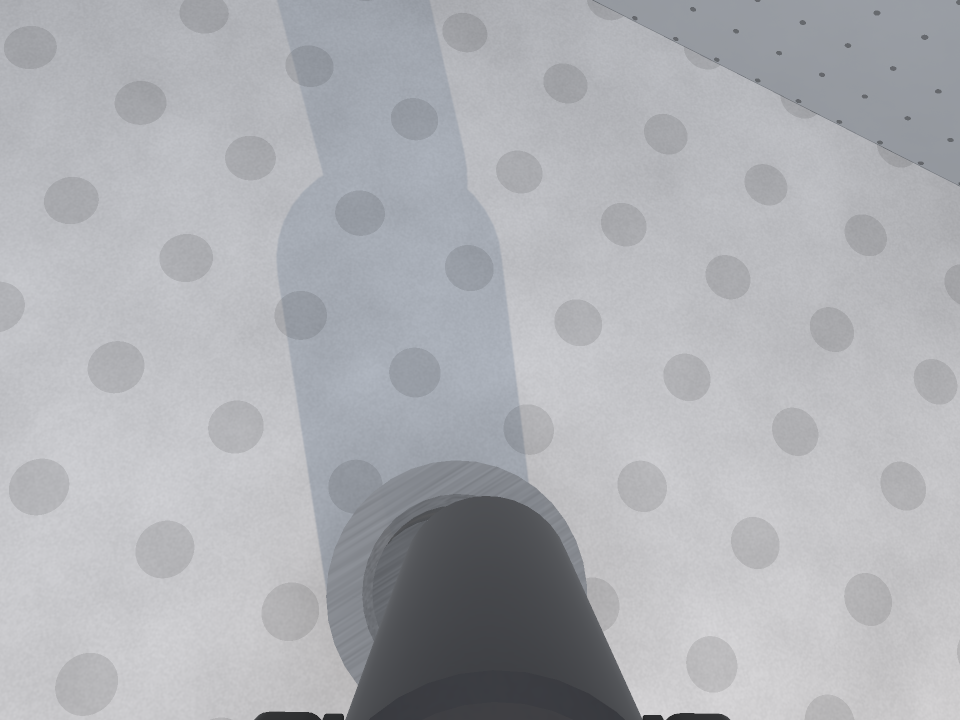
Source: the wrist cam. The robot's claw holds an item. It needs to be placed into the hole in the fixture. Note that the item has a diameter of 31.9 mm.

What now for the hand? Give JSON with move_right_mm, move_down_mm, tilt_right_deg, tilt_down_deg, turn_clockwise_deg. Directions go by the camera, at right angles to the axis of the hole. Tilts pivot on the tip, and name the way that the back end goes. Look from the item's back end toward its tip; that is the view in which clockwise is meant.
{"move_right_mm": -4.4, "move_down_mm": 2.2, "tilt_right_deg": 8, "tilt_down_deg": -16, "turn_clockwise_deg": 0}
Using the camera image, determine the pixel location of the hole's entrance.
(459, 590)
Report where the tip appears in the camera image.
(486, 578)
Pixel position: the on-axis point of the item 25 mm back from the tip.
(487, 616)
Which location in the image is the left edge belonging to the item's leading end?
(412, 575)
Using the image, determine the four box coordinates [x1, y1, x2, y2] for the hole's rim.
[373, 504, 543, 681]
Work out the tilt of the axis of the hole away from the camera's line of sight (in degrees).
7
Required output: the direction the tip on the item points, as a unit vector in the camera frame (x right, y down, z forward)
[0.00, 0.00, 1.00]
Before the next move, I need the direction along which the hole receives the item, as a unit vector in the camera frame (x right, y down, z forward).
[-0.15, 0.27, 0.95]
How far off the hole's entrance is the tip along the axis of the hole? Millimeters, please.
Hard to tell when looking along the axis: roughly 3 to 22 mm. A side view would help.
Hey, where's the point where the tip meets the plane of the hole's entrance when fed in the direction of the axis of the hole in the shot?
(481, 579)
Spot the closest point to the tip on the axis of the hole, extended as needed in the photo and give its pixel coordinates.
(463, 589)
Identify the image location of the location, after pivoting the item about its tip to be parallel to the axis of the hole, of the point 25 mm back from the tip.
(510, 572)
